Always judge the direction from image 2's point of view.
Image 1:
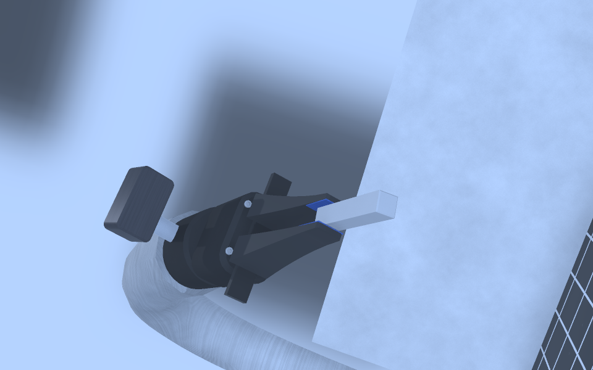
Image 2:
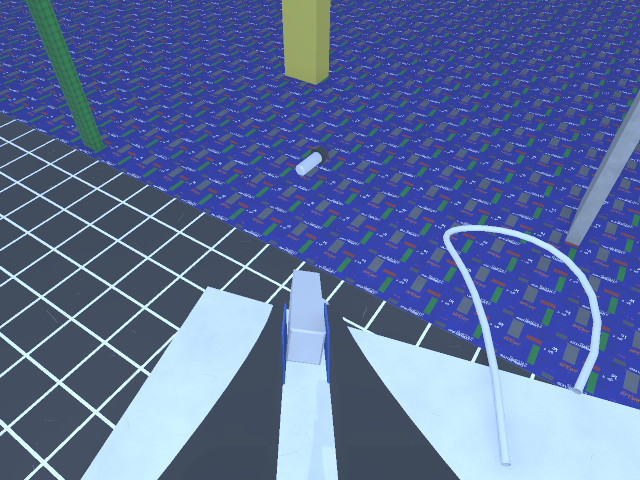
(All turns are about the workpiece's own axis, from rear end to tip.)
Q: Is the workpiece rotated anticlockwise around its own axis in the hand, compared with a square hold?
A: No
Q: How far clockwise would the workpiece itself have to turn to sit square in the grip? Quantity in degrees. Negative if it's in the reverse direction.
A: -8.8
